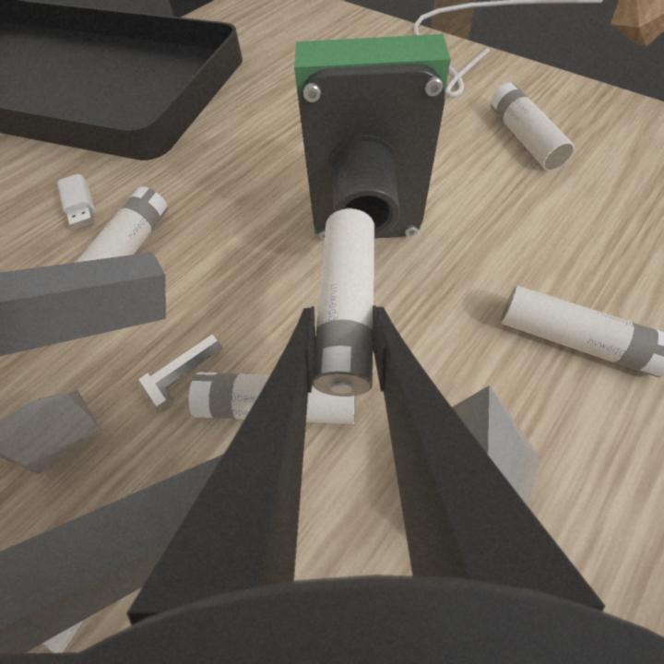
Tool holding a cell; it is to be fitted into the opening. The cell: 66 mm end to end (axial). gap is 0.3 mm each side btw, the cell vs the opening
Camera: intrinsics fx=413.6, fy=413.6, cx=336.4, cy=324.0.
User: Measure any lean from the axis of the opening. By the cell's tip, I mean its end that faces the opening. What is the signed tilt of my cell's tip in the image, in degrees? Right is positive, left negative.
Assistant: 4°
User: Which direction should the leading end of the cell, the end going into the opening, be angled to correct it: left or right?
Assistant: left
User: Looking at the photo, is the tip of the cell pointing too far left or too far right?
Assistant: It's pointing too far right.
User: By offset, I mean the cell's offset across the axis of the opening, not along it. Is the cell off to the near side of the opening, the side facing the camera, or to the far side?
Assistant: near
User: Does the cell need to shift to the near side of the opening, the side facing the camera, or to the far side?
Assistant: far
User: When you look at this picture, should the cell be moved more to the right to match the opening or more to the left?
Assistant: right
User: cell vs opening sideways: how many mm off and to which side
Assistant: 7 mm, left
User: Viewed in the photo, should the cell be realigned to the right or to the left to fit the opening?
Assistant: Right
